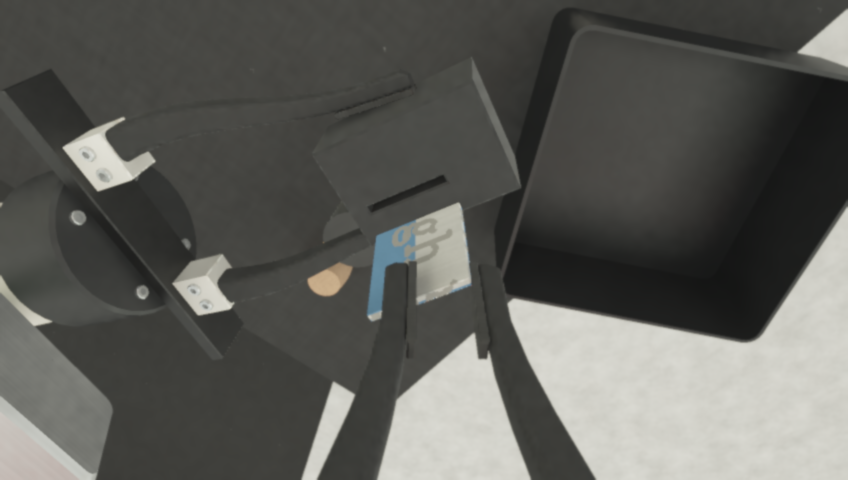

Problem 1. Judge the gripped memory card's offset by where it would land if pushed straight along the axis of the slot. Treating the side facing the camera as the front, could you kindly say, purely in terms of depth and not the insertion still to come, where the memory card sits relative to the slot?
Behind it
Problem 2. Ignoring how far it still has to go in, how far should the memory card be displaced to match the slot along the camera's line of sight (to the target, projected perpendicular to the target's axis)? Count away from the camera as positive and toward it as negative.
-1.4 mm
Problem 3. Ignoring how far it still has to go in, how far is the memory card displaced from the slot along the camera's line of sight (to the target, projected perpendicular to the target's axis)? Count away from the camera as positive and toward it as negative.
+1.4 mm
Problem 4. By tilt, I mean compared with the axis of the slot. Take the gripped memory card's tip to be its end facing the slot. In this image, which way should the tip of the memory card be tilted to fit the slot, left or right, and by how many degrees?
Right, 4 degrees
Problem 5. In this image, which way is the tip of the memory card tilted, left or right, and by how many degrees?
Left, 4 degrees
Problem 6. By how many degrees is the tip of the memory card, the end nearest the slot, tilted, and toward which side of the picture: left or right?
4° to the left
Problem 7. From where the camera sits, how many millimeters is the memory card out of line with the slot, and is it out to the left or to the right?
4.6 mm, to the right
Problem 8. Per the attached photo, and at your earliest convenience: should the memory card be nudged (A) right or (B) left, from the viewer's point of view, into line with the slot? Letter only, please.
B
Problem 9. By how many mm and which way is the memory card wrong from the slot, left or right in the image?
4.6 mm right
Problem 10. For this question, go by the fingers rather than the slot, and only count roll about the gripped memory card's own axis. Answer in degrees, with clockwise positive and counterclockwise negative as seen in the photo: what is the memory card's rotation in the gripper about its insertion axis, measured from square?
-27°
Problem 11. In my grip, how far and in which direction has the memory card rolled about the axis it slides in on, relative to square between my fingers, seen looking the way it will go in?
27° counterclockwise
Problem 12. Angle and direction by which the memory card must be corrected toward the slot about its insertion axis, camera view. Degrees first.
2° counterclockwise
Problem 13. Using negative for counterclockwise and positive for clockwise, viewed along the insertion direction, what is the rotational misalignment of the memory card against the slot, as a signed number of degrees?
+2°
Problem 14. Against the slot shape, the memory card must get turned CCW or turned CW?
CCW
